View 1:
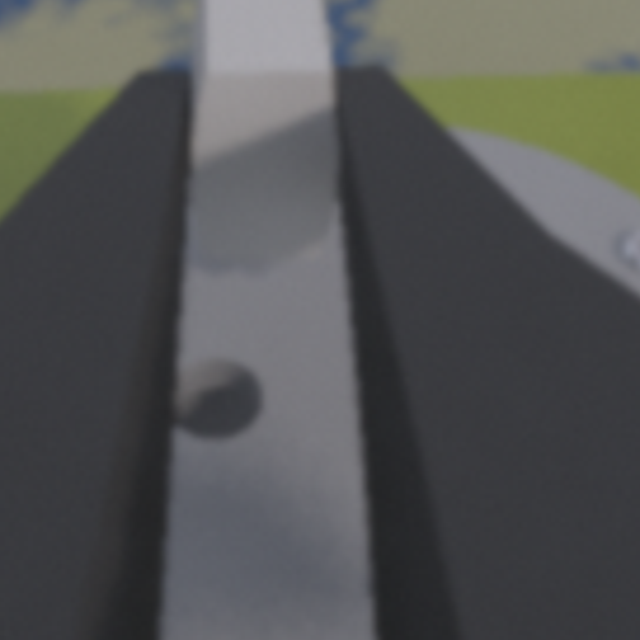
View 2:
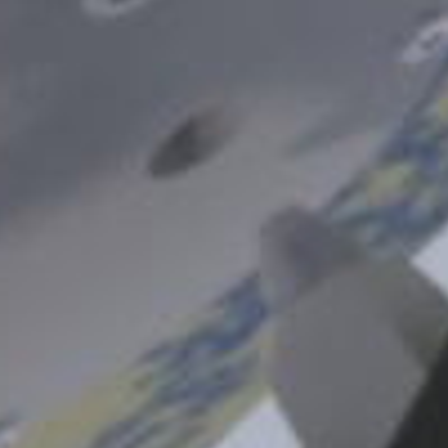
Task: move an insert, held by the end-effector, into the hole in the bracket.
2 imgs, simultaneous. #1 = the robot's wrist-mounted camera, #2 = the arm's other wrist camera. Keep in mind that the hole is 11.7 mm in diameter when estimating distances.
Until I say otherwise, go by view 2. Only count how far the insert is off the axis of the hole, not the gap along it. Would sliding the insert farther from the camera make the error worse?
Yes
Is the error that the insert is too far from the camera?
Yes
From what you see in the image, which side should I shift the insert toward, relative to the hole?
The left
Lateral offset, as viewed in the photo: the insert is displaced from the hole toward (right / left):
Right
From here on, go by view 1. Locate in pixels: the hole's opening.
(214, 398)
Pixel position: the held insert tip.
(258, 264)
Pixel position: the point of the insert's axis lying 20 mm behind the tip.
(261, 148)
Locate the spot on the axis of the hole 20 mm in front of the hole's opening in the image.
(207, 294)
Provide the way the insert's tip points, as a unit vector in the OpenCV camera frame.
[0.04, 0.68, 0.73]
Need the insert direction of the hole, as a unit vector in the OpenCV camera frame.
[0.07, 0.67, 0.74]
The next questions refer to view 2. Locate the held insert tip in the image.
(277, 218)
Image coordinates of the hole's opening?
(201, 138)
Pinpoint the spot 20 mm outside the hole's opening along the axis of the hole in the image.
(329, 319)
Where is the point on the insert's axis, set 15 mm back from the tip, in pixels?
(361, 340)
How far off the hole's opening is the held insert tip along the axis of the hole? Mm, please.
6 mm
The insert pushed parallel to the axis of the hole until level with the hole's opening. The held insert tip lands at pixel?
(245, 173)
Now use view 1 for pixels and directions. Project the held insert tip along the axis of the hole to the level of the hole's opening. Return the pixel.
(259, 293)
